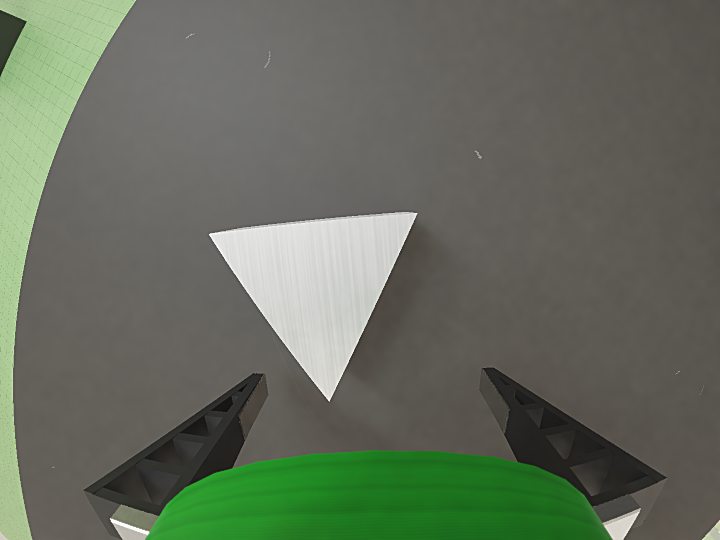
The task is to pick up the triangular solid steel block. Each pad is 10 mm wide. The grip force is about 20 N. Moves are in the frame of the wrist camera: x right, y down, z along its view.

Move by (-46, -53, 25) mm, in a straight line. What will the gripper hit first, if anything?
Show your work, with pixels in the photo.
Path of the gripper's tip: (373, 385) to (270, 252)
Height above the table: 18 mm to -14 mm
After 42 mm, a finger hits the table at (413, 314).
Answer: The table
